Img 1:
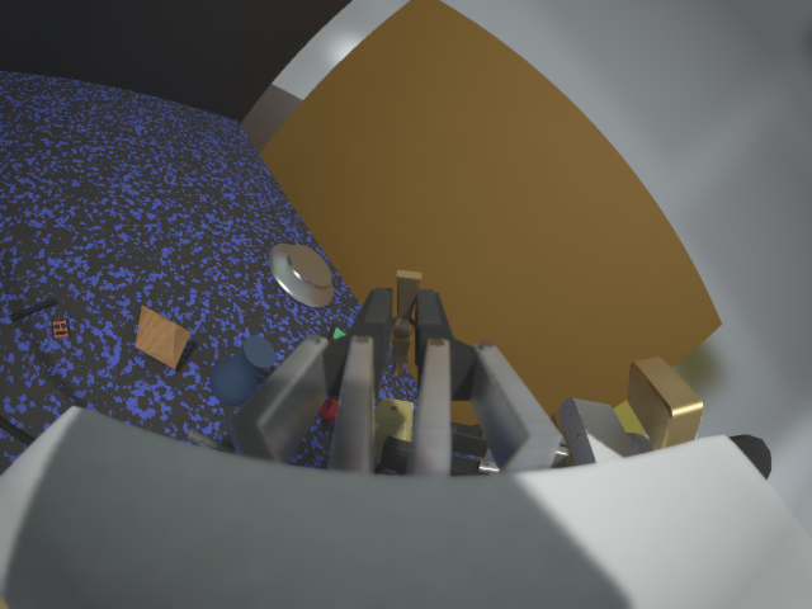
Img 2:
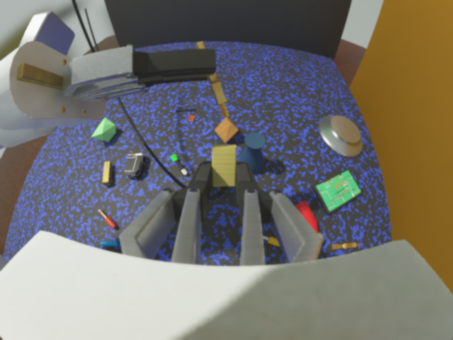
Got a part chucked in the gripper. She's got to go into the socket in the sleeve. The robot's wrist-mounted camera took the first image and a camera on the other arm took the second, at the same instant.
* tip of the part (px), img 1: (397, 372)
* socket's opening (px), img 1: (394, 408)
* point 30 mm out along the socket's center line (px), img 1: (396, 362)
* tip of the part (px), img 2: (226, 116)
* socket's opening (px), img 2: (224, 145)
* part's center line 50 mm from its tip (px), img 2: (205, 58)
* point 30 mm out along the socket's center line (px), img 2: (224, 108)
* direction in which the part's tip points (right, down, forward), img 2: [0.33, 0.87, 0.37]
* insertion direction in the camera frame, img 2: [-0.01, 0.97, 0.25]
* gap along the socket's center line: 23 mm
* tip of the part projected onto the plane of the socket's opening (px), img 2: (226, 145)
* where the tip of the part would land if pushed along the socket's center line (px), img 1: (395, 407)
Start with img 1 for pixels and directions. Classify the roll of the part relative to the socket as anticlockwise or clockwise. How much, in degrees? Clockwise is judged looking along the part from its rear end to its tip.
Hard to tell from this view: probably between 7° clockwise and 29° anticlockwise. I'd look again from closer, or from another side.
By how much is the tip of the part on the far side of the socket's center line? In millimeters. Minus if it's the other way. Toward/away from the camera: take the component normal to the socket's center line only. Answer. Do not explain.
1
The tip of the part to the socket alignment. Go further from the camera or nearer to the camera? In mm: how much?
nearer, 1 mm
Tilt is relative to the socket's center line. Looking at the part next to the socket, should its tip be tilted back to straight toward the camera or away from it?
Its tip should be tilted back toward the camera.
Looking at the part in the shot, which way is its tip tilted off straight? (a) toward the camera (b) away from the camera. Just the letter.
b
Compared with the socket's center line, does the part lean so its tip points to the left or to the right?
left
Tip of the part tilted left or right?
Left
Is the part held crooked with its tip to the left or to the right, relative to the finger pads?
left
